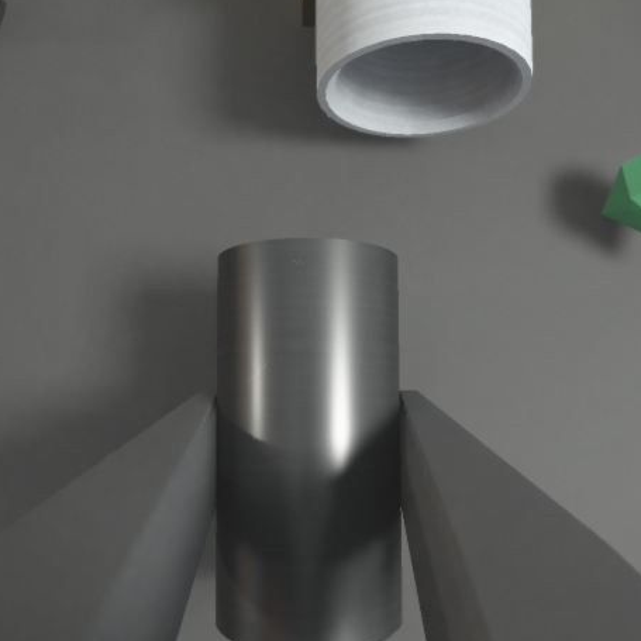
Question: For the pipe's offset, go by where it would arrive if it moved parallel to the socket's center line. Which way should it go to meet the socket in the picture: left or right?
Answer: Right
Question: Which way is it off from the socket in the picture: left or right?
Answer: Left
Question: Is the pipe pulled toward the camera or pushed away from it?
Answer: pulled
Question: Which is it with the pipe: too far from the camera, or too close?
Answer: Too close to the camera, 3.6 mm.
